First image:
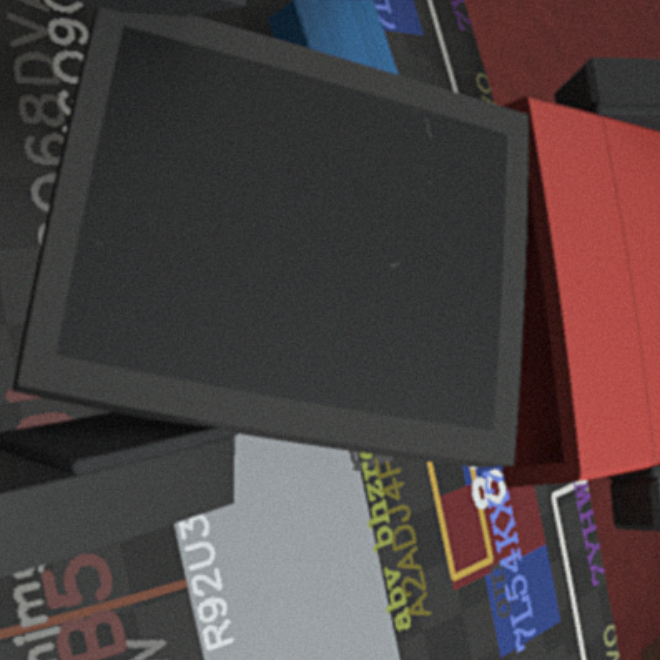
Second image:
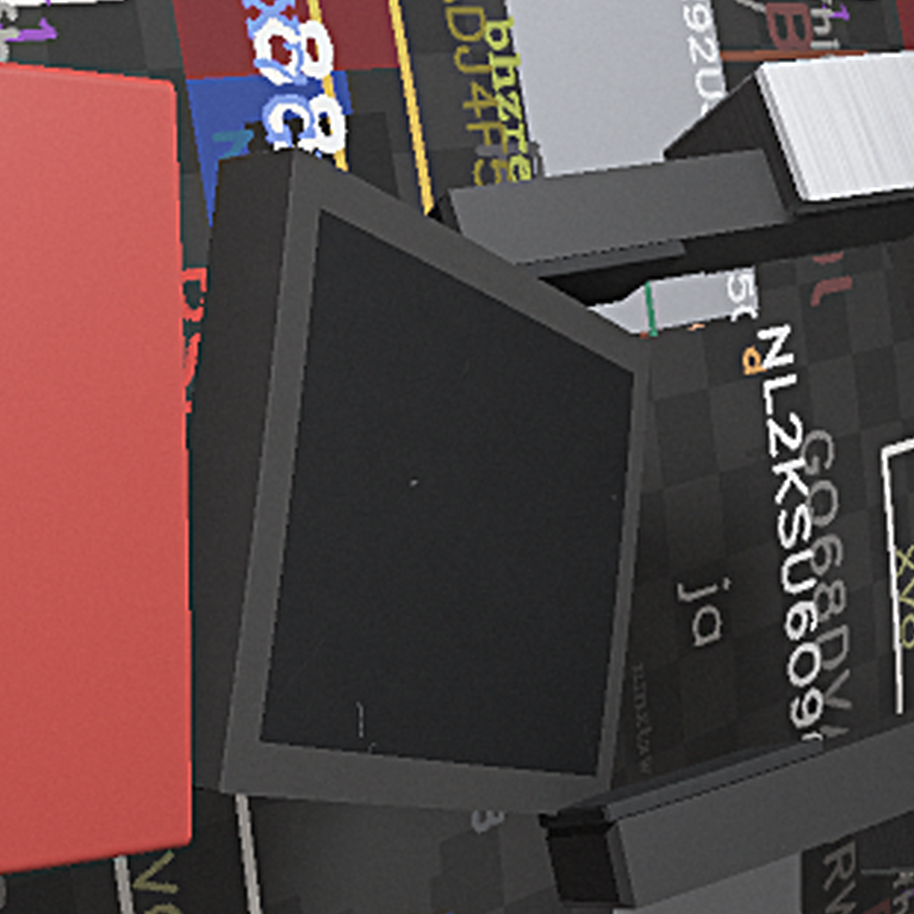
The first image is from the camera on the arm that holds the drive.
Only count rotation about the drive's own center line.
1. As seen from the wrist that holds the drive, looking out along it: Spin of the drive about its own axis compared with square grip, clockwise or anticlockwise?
anticlockwise
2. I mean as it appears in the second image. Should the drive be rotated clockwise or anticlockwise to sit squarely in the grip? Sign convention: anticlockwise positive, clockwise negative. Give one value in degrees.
+17
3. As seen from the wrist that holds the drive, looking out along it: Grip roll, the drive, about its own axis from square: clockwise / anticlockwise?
anticlockwise
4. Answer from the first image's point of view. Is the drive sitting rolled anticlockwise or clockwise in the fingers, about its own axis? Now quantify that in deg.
17 deg anticlockwise
